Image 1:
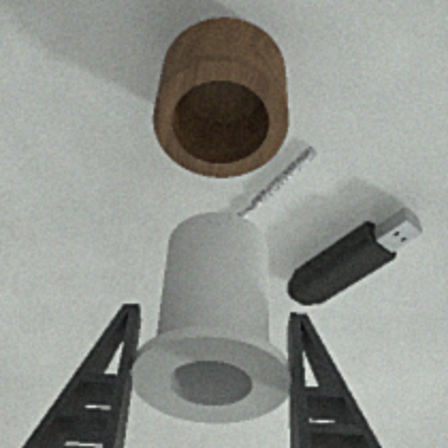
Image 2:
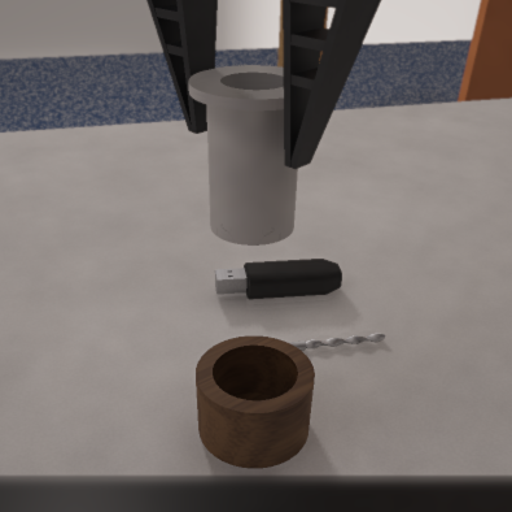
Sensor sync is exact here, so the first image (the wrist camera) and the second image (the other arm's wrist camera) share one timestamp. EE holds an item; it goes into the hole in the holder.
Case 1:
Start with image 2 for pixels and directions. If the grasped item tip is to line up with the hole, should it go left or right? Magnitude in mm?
Right, 1.6 mm

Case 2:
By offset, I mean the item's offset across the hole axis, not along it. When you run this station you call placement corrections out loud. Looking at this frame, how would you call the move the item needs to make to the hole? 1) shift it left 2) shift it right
2
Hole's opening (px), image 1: [220, 124]
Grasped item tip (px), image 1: [217, 248]
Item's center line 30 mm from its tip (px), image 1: [210, 378]
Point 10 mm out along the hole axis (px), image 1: [218, 149]
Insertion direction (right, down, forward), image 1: [0.07, -0.75, 0.65]
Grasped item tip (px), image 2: [252, 225]
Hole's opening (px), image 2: [255, 371]
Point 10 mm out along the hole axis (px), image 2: [255, 342]
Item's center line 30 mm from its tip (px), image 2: [254, 87]
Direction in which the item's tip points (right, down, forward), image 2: [-0.01, 0.78, 0.62]
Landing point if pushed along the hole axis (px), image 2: [249, 371]
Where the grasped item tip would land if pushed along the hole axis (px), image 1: [224, 120]
